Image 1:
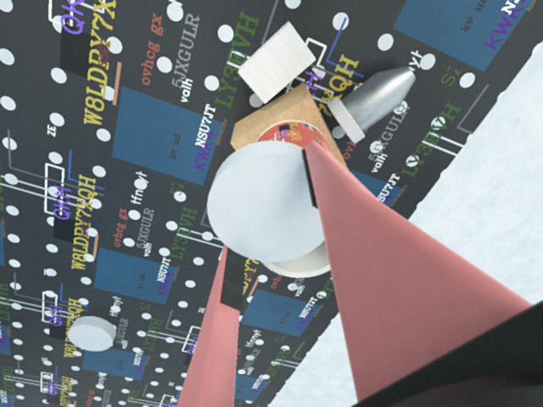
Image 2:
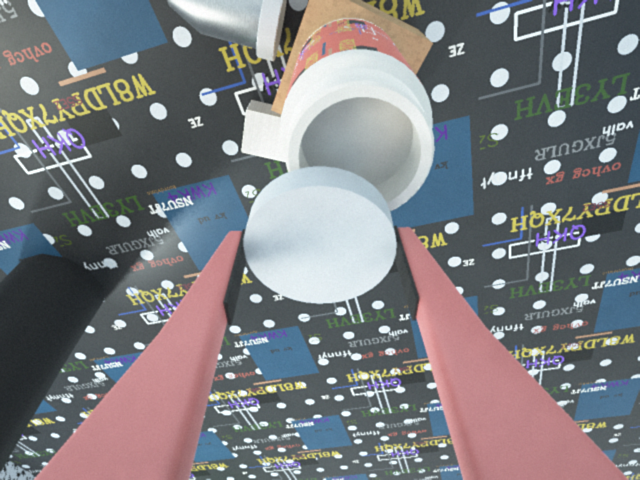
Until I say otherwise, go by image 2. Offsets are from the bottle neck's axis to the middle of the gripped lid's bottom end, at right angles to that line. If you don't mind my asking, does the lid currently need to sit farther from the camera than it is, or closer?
closer
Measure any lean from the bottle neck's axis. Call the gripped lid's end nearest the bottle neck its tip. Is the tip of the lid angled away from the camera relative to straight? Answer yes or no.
no
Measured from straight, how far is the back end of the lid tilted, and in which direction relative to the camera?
2°, away from the camera
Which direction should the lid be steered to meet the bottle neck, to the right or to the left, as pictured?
It should be steered to the right.
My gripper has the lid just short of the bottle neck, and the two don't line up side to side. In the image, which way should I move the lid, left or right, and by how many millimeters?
Right, 14.8 mm
